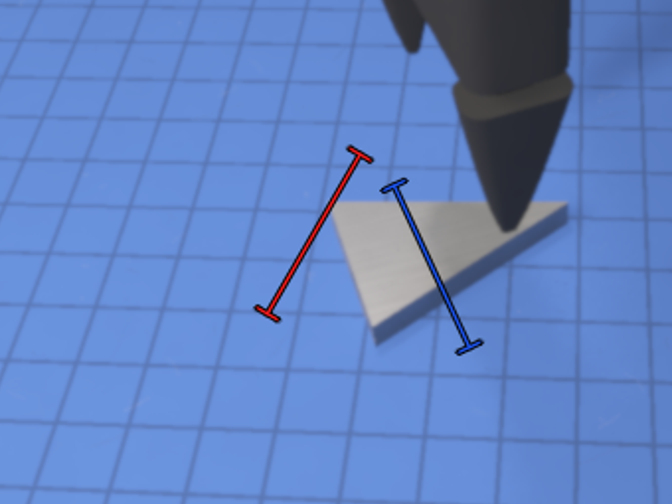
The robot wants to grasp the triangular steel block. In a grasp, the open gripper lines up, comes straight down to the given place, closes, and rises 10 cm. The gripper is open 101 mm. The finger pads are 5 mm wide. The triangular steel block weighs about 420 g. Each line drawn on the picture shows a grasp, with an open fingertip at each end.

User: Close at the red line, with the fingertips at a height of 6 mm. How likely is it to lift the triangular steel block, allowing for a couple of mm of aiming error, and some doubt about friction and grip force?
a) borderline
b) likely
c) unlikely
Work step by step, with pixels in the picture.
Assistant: Open fingertips: (267, 313) and (360, 154)
Way in: clear.
The fingers overlap it by 8 mm from their tips.
They only catch its edge, so the first finger pushes it aside.
Answer: c
